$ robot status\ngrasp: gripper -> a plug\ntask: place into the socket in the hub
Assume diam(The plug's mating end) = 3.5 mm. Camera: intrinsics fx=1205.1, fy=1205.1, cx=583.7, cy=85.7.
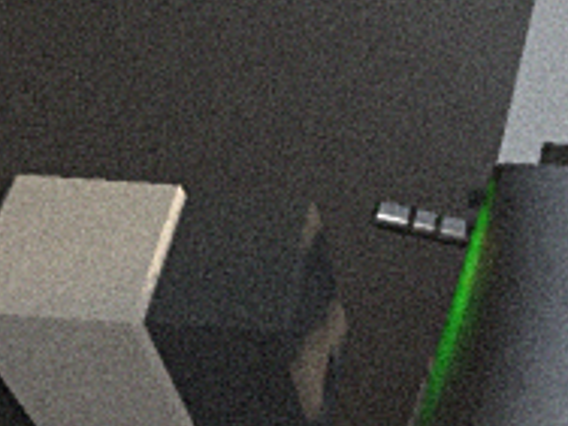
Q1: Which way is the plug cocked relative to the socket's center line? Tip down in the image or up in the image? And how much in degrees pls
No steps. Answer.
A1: Up, 8.1°

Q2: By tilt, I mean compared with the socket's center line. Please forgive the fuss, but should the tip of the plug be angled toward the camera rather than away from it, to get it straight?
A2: No

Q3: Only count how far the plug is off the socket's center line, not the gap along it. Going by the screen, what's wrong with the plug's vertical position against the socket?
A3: It's high

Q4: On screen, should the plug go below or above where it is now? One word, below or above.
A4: below

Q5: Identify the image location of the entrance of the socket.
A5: (330, 369)

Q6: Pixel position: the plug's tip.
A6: (373, 213)

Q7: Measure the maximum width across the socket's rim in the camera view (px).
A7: 32 px

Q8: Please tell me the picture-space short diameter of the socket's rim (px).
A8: 7 px

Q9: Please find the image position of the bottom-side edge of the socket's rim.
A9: (328, 385)

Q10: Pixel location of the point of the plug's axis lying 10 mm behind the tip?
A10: (449, 231)

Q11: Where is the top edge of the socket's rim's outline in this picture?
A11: (332, 353)

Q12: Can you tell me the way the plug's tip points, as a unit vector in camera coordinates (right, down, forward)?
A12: [-0.94, -0.25, -0.22]

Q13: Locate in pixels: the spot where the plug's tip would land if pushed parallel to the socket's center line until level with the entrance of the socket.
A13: (344, 211)

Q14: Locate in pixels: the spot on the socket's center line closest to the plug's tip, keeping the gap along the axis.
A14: (359, 371)

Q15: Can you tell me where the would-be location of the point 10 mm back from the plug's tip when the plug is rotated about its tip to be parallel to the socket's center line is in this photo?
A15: (451, 218)
